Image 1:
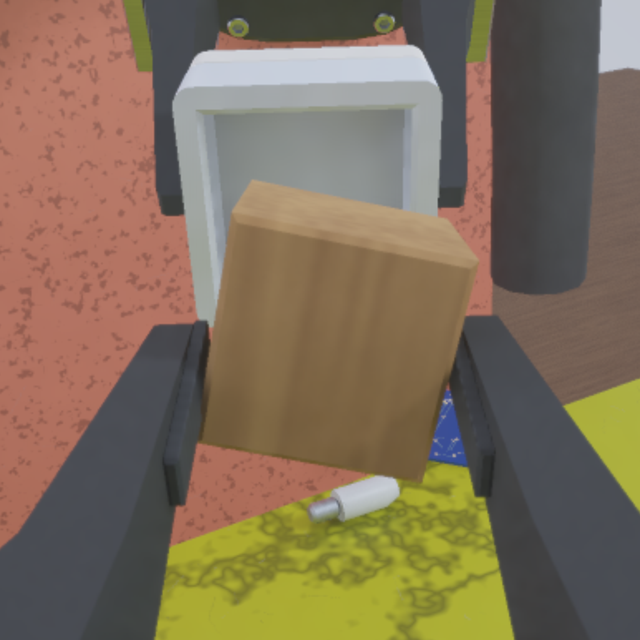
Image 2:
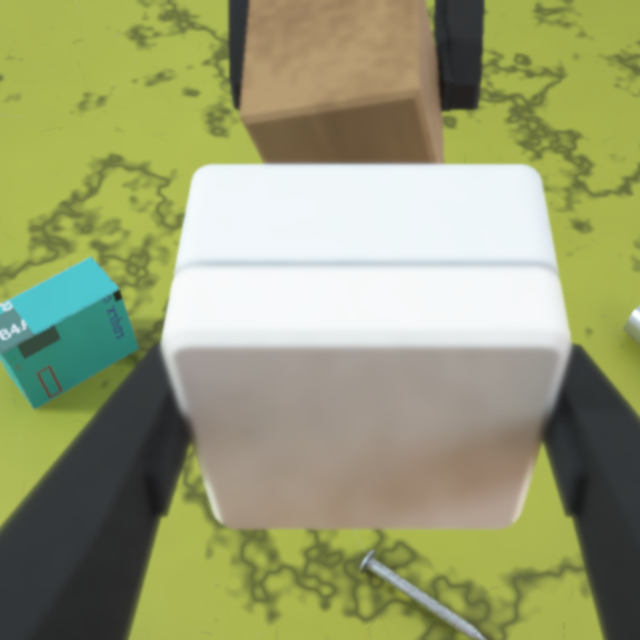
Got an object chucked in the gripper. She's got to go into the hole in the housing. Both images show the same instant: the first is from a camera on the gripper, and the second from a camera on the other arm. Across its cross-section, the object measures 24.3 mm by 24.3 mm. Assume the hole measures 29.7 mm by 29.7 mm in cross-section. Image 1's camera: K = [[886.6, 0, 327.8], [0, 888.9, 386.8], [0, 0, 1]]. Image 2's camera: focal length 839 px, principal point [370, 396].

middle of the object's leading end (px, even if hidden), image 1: [331, 293]
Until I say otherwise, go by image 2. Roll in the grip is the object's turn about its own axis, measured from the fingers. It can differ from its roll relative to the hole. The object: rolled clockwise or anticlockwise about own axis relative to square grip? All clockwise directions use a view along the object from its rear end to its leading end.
clockwise
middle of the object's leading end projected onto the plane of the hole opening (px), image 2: [346, 294]
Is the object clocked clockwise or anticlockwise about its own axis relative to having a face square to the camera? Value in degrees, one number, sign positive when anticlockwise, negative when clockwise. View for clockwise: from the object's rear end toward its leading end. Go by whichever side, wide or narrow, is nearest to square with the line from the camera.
-15
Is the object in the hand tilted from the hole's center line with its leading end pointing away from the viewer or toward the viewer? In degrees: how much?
away, 12°
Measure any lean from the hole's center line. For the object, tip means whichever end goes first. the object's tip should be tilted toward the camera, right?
yes
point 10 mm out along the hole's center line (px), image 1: [311, 239]
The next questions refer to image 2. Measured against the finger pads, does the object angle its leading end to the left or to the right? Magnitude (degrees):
0°
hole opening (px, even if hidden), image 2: [367, 288]
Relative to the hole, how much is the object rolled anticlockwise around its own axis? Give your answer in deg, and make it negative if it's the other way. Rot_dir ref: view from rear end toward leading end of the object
-13
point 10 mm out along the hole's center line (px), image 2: [367, 233]
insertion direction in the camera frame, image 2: [0.00, 0.81, -0.59]
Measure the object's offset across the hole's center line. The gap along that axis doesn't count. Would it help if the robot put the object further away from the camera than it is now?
No
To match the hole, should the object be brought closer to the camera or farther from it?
Closer
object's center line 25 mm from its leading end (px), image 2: [352, 37]
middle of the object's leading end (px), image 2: [349, 166]
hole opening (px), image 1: [311, 213]
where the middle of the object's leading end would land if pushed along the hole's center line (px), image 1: [328, 219]
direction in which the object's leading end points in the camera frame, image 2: [-0.01, 0.91, -0.40]
